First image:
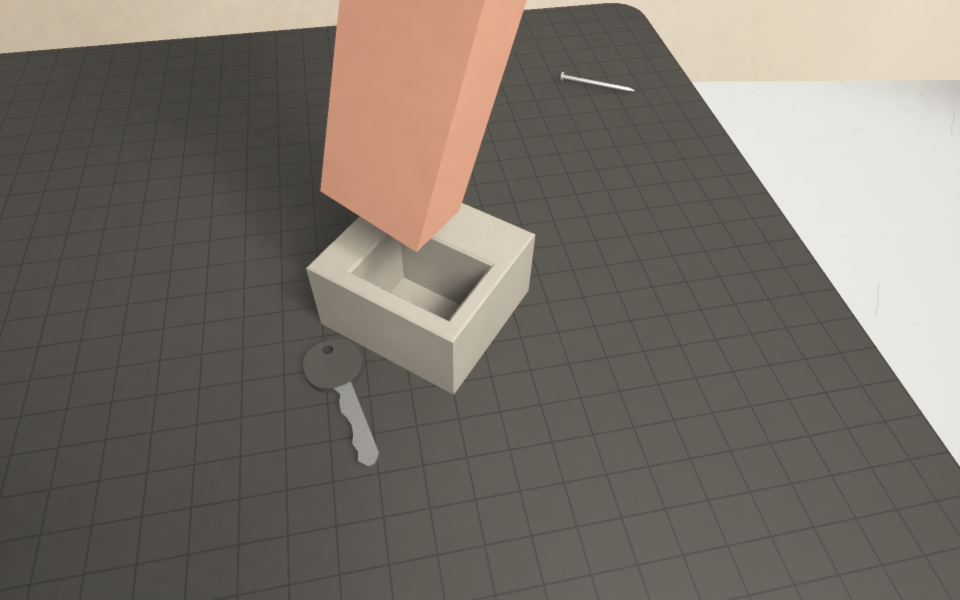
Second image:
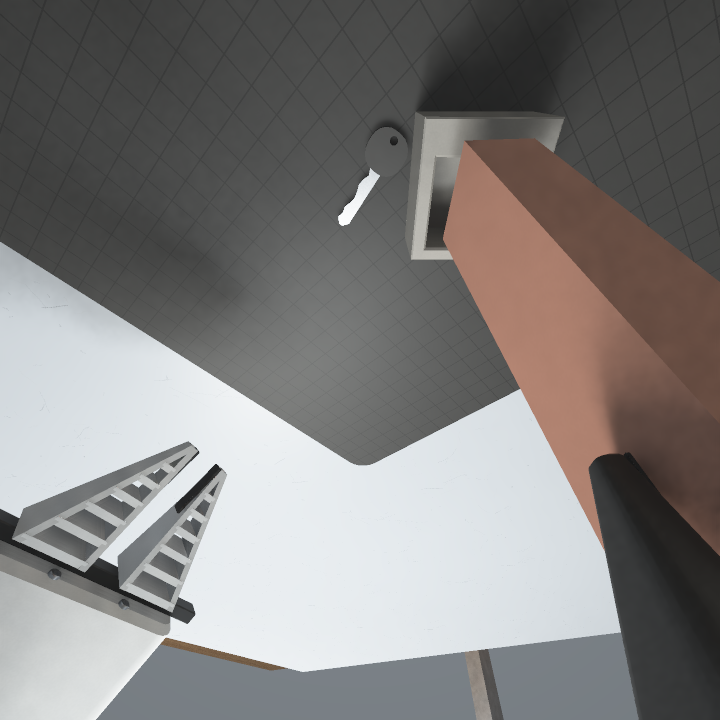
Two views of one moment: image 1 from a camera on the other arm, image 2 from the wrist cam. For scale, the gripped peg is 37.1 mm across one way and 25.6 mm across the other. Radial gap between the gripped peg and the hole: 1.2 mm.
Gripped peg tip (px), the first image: (391, 201)
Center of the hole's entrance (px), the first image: (421, 267)
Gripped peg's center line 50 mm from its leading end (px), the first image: (420, 65)
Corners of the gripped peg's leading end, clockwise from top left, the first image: (320, 191), (369, 155), (459, 210), (416, 252)
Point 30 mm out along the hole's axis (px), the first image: (417, 203)
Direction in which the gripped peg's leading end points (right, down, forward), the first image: [-0.25, 0.62, 0.74]
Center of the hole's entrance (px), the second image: (461, 206)
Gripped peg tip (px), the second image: (484, 193)
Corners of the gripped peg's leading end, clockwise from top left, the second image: (464, 140), (534, 138), (499, 235), (442, 239)
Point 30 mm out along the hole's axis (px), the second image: (478, 228)
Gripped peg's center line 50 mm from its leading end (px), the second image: (544, 270)
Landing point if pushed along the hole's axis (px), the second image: (468, 179)
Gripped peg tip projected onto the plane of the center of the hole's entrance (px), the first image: (397, 252)
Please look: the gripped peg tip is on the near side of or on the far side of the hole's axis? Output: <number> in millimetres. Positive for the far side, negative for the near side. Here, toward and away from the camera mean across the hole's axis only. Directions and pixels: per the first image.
8.1
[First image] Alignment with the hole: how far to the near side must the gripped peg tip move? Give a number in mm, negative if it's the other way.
8.1
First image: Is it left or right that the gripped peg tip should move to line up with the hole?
Right
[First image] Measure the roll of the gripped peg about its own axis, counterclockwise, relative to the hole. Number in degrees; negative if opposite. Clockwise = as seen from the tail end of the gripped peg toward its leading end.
0
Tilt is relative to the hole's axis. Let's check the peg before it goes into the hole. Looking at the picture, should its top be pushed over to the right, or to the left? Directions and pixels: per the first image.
Left
